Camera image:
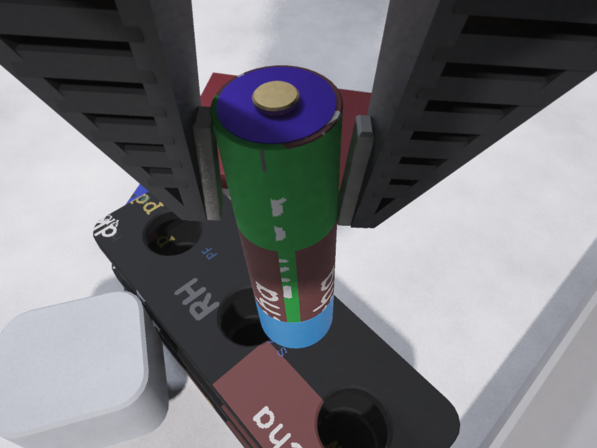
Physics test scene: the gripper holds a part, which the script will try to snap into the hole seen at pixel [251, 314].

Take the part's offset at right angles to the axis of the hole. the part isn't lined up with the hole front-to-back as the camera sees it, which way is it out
forward, toward the camera

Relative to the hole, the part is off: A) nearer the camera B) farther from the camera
A

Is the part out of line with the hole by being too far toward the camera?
Yes

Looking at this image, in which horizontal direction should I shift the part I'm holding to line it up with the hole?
To the left.

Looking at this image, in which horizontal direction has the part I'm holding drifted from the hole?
To the right.

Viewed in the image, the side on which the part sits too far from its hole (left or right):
Right

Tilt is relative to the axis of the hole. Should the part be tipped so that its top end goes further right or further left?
right
